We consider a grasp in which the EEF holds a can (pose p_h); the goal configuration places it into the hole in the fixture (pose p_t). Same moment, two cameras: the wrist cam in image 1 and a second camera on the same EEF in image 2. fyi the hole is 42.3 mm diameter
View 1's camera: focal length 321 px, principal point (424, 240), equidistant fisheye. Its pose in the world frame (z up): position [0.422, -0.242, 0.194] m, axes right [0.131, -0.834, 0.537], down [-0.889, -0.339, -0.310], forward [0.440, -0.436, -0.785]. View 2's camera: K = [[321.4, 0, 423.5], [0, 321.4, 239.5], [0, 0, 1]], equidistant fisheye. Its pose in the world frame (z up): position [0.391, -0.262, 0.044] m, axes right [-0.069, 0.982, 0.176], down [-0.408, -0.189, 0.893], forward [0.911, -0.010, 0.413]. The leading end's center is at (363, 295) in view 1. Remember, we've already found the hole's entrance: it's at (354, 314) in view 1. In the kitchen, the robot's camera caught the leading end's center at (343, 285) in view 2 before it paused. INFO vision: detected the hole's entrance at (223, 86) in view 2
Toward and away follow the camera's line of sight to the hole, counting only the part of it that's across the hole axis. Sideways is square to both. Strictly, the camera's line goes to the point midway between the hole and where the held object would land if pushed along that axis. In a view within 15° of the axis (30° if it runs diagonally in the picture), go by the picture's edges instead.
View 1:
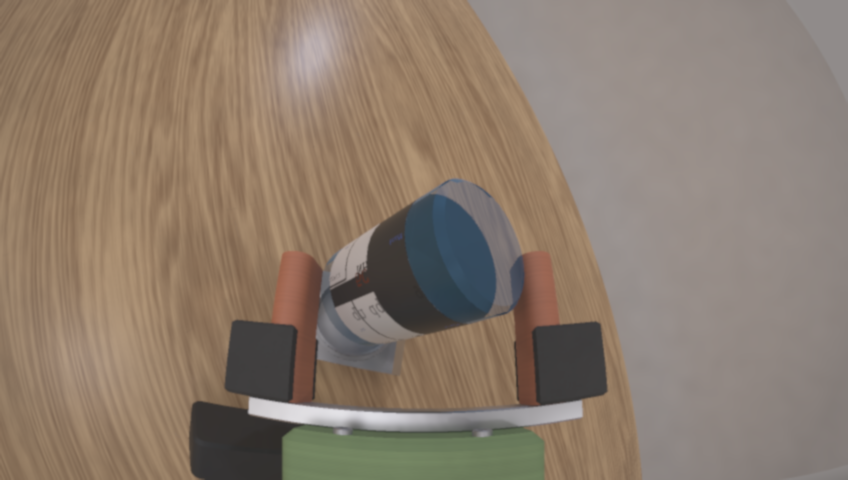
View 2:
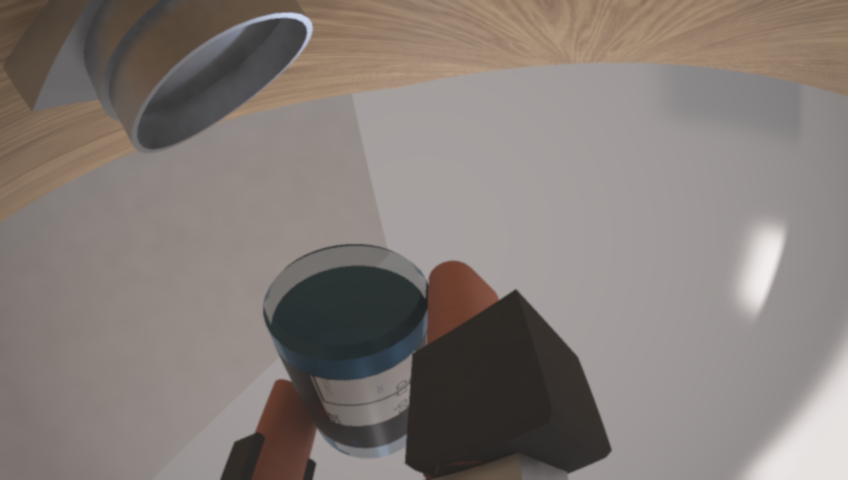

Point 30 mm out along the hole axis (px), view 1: (355, 302)
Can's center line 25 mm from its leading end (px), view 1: (406, 277)
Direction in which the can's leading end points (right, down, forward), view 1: [-0.69, 0.36, 0.63]
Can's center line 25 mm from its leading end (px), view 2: (356, 353)
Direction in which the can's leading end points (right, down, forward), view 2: [0.02, -0.85, -0.53]
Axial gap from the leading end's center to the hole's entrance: 51.6 mm
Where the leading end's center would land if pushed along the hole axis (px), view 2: (208, 97)
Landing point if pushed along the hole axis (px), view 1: (360, 319)

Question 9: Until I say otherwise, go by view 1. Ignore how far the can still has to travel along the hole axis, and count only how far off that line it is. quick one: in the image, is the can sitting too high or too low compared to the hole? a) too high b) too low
b

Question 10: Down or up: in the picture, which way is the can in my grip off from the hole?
down

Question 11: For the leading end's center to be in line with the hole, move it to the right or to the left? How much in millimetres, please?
3.2 mm left

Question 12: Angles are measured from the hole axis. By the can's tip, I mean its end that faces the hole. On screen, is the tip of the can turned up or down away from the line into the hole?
down

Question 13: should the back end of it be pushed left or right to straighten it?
left

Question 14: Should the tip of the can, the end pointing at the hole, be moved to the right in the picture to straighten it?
Yes

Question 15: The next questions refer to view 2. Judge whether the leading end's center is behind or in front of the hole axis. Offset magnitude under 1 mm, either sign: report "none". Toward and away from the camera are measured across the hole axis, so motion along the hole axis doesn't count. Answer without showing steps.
none
